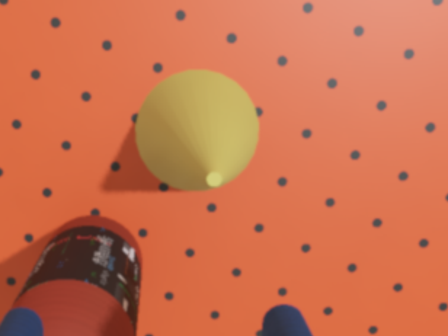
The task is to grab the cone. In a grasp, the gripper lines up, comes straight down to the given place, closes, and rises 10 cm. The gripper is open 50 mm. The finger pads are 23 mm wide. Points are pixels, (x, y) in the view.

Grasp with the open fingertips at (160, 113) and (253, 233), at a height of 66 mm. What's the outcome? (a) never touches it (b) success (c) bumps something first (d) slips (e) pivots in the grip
b
